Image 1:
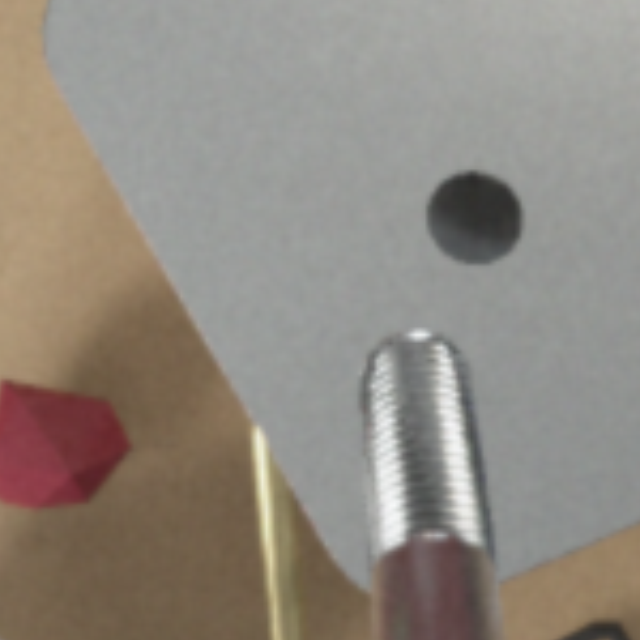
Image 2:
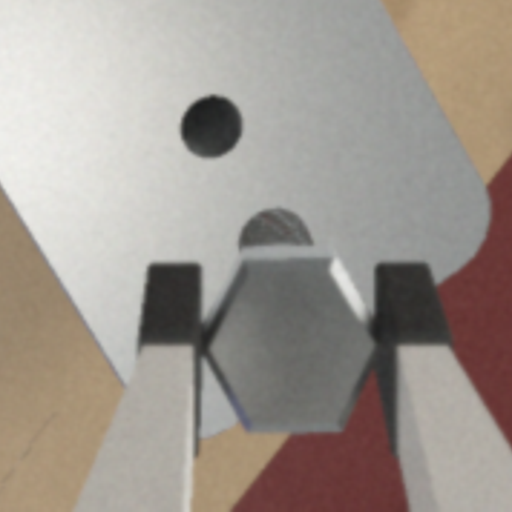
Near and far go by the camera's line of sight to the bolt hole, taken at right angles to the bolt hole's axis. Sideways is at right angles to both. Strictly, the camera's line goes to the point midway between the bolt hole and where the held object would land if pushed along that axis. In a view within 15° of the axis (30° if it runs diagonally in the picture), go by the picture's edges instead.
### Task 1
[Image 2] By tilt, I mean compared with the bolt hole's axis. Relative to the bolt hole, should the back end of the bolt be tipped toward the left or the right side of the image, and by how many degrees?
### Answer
Toward the right side, 3 degrees

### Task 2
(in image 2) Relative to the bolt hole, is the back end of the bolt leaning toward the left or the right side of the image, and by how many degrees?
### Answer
Toward the left side, 3 degrees

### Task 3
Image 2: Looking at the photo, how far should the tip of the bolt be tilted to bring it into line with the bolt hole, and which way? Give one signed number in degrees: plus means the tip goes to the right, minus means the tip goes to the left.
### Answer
-3°

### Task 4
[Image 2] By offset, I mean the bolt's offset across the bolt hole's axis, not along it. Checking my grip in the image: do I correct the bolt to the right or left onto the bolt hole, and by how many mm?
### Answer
Right, 1.0 mm

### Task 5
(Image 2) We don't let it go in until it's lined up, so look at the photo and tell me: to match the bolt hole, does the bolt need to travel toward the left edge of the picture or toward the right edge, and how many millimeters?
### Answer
Toward the right edge, 1.0 mm

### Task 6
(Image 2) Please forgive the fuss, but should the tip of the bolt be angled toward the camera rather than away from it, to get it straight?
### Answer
Yes
